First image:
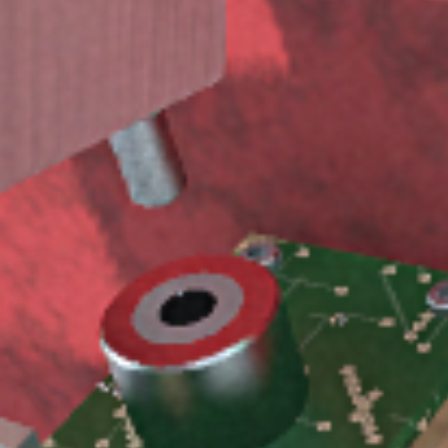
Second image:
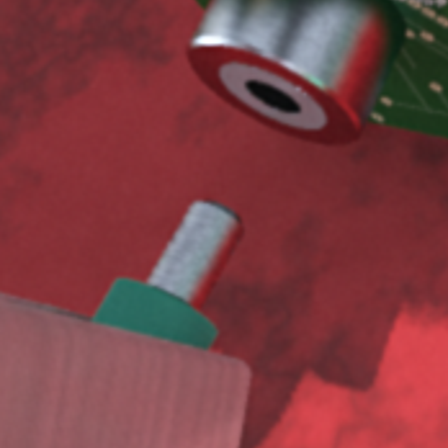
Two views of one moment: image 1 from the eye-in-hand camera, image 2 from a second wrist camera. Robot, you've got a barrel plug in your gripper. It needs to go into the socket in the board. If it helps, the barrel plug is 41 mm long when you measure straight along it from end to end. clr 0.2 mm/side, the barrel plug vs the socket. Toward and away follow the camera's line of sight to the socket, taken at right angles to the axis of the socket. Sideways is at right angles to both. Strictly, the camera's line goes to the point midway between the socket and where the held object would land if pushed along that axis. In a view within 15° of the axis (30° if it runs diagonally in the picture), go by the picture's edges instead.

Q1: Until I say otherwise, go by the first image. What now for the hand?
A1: Tilt the barrel plug's back end 2 deg right and 4 deg away from the camera, pivoting on its tip. Shift the barrel plug 1.0 mm left. Then guide it straight in.
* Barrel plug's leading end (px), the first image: (161, 193)
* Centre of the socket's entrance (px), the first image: (187, 307)
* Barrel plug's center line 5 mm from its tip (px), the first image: (145, 149)
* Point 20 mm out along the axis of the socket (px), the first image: (129, 128)
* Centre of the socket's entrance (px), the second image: (273, 96)
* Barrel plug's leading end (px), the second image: (222, 211)
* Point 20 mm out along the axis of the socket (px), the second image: (186, 275)
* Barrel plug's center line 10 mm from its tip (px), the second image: (172, 298)
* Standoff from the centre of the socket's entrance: 12.5 mm
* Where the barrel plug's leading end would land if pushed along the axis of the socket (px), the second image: (275, 102)
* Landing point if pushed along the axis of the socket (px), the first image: (196, 302)
